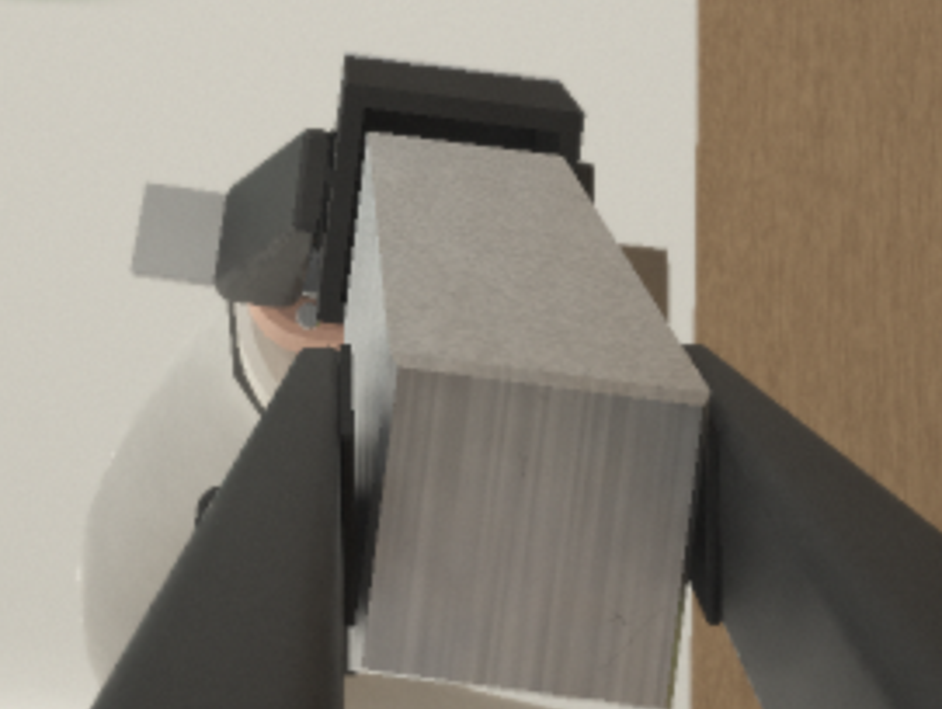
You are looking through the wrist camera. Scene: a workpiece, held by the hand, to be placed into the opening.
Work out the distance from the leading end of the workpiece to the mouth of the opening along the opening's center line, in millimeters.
17

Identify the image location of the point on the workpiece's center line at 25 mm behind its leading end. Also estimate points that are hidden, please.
[472, 312]

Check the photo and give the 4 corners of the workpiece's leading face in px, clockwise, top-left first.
[372, 136], [555, 159], [532, 341], [350, 317]

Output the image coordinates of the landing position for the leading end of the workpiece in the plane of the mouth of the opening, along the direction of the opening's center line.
[442, 200]

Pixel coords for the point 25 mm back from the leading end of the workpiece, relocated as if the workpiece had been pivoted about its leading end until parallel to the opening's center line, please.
[471, 312]

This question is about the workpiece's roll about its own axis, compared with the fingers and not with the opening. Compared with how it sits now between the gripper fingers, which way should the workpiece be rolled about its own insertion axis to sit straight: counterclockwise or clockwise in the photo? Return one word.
counterclockwise

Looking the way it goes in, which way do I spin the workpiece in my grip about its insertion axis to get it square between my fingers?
Counterclockwise

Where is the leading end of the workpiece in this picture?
[452, 238]

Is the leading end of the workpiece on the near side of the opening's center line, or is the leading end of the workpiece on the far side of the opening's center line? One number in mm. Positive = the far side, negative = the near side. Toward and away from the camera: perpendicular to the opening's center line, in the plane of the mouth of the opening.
-3

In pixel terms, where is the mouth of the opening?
[450, 217]

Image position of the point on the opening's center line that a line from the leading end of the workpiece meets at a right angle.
[461, 258]

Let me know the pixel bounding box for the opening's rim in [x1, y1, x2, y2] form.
[340, 107, 560, 328]
